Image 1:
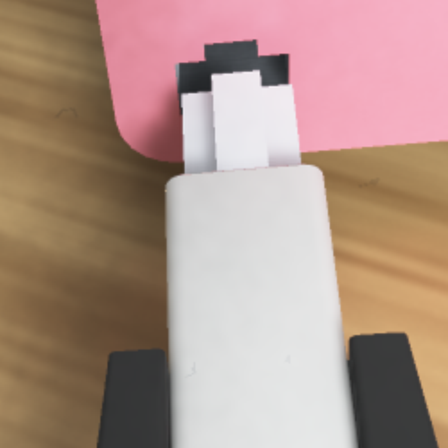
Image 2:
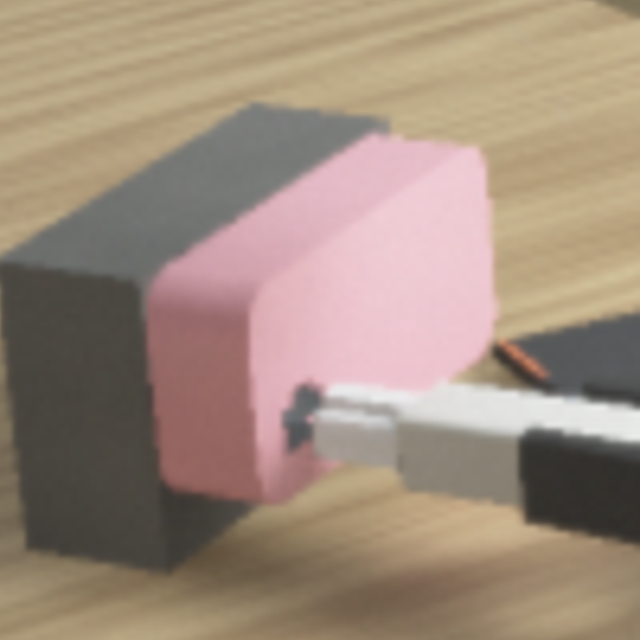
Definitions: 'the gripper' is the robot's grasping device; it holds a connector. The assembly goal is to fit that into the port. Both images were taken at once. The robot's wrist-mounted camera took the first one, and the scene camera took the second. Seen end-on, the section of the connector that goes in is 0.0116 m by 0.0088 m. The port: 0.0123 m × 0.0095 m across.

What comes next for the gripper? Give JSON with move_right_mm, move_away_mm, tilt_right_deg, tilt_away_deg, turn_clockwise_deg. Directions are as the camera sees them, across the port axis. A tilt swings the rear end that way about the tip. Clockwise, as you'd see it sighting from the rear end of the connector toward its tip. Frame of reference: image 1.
{"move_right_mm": -0.3, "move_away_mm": 0.1, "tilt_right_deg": 0, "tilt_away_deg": 0, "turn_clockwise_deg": 0}
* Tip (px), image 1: [238, 111]
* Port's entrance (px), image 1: [233, 85]
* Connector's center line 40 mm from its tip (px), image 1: [260, 414]
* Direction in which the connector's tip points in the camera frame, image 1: [0.00, -0.79, 0.61]
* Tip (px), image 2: [331, 422]
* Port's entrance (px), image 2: [304, 419]
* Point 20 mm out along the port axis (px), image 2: [421, 437]
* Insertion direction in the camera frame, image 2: [-0.88, -0.15, 0.44]
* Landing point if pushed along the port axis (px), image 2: [305, 418]
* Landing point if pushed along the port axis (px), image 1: [236, 84]
